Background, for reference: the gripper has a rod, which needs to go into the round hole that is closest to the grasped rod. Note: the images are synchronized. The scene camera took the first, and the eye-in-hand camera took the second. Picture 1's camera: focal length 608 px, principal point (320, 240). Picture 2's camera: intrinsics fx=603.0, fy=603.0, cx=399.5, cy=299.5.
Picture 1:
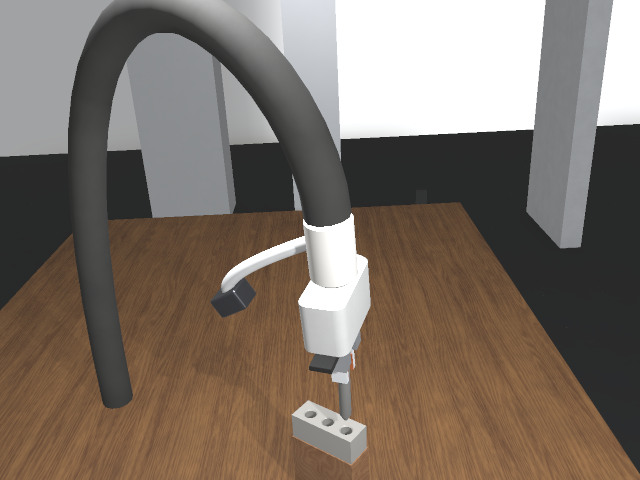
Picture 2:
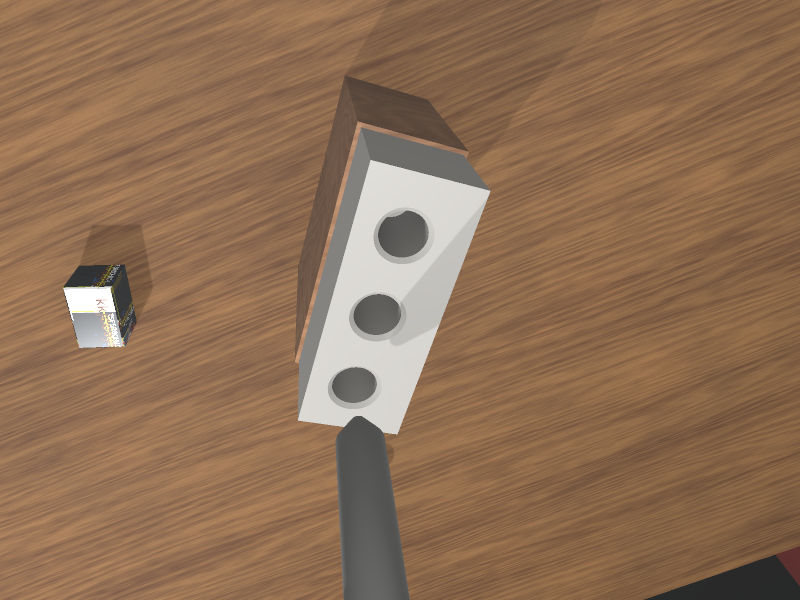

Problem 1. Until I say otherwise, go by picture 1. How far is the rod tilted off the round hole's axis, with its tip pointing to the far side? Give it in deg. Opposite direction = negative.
0
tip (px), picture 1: (345, 419)
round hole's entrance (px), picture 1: (346, 429)
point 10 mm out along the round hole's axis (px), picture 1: (345, 422)
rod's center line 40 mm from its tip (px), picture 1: (344, 389)
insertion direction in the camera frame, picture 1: [0.05, 0.92, 0.40]
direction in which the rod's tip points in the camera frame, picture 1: [0.05, 0.92, 0.40]
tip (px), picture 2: (358, 421)
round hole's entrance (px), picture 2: (354, 388)
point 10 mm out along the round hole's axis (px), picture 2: (357, 410)
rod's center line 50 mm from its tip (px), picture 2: (375, 591)
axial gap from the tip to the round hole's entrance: 14 mm
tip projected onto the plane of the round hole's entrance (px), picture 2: (354, 388)
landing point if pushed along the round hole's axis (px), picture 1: (346, 429)
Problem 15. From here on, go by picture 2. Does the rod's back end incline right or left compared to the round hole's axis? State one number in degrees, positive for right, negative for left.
0
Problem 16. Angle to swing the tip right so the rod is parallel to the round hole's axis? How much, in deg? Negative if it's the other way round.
0
